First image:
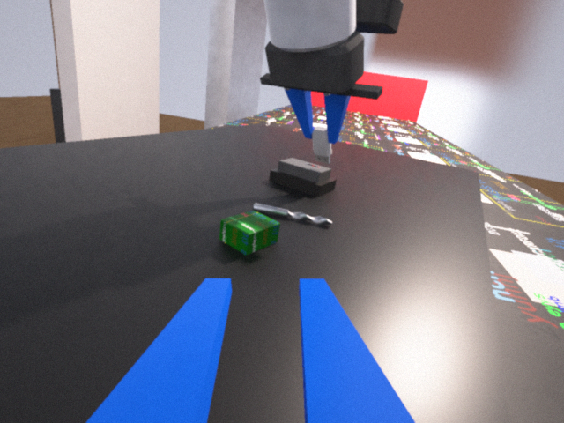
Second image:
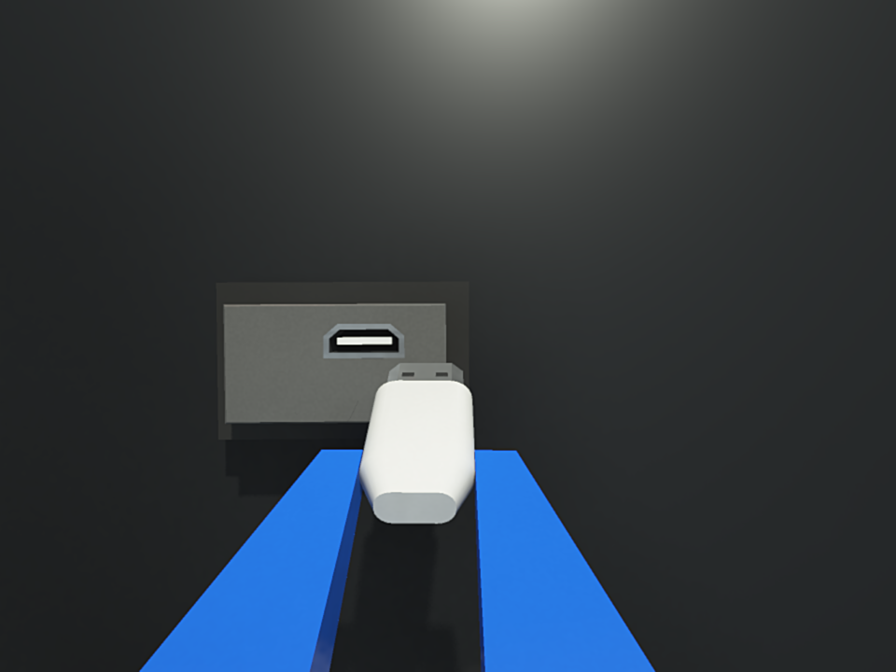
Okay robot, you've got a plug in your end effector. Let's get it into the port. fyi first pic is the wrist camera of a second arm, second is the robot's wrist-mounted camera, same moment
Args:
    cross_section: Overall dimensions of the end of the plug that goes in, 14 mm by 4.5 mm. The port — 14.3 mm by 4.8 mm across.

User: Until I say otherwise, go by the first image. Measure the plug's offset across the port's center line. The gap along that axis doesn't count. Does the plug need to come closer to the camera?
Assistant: No.
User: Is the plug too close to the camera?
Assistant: Yes.
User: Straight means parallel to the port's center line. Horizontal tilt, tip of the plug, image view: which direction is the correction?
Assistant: Left
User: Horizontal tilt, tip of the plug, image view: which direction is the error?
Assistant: Right
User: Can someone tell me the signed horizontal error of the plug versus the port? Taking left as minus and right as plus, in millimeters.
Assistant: +9.2 mm
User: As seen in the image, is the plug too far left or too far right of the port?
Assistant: Too far right
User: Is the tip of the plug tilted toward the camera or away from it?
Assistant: away
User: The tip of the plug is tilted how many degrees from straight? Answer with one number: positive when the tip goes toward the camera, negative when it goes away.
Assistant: -25°
